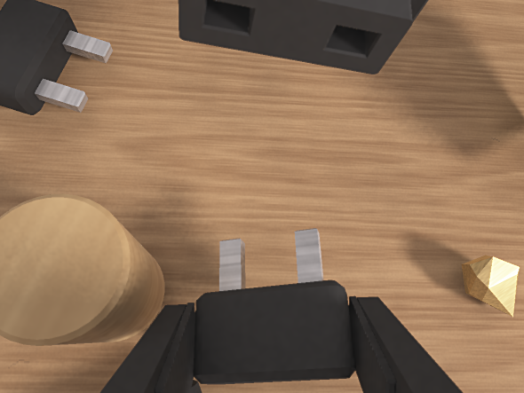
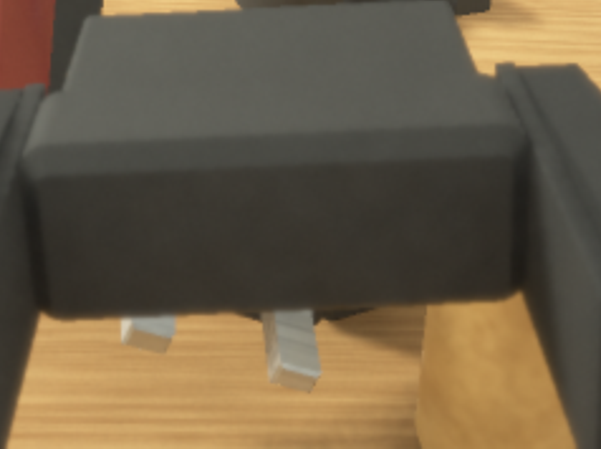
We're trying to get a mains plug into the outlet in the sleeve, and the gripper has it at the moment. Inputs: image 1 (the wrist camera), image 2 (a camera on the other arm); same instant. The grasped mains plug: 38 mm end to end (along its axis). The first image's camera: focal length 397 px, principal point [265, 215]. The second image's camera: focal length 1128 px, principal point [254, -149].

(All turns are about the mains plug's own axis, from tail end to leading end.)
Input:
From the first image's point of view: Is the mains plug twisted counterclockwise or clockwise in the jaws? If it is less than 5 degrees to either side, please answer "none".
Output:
Counterclockwise

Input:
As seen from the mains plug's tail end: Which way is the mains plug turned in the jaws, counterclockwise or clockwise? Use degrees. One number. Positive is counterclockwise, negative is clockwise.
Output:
14

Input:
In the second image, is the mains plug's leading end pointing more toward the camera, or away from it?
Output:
Toward
